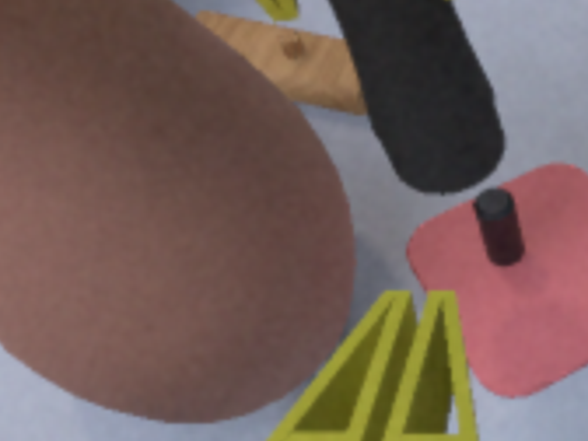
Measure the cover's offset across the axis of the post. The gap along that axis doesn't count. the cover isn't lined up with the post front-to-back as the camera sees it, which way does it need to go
back, away from the camera

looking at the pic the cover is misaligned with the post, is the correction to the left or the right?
to the right

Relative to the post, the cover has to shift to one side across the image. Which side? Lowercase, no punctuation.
right

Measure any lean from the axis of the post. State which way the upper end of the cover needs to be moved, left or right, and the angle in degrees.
Right, 3 degrees

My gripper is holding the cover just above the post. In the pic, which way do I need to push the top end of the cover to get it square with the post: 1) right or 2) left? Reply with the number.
1
